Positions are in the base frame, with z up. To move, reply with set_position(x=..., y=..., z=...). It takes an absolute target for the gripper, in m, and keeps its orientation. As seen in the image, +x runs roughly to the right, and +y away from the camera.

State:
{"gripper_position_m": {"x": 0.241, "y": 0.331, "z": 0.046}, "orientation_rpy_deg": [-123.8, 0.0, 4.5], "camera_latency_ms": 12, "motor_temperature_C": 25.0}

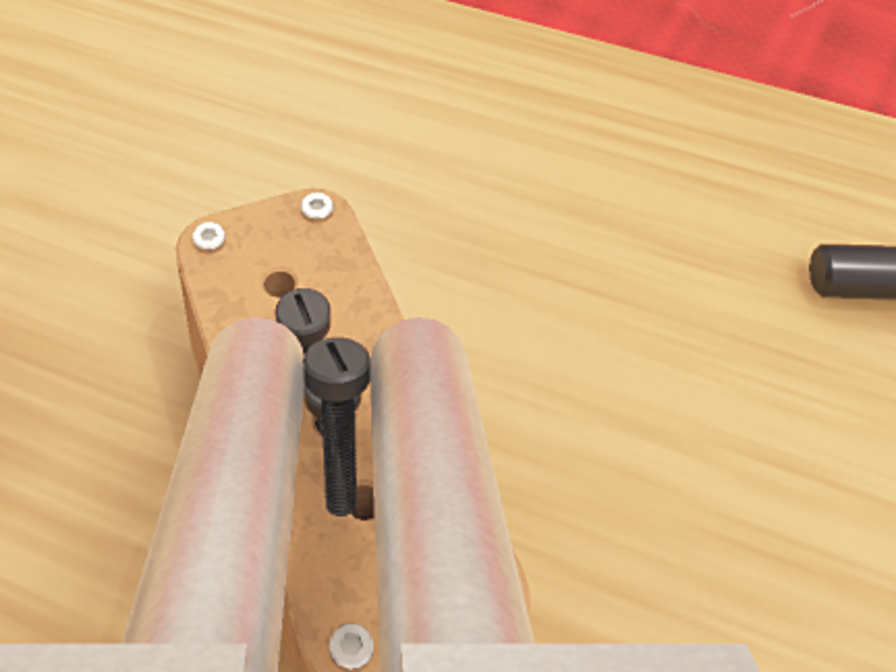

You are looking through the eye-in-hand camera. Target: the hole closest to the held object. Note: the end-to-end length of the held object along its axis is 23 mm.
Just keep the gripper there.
set_position(x=0.241, y=0.331, z=0.046)

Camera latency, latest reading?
12 ms
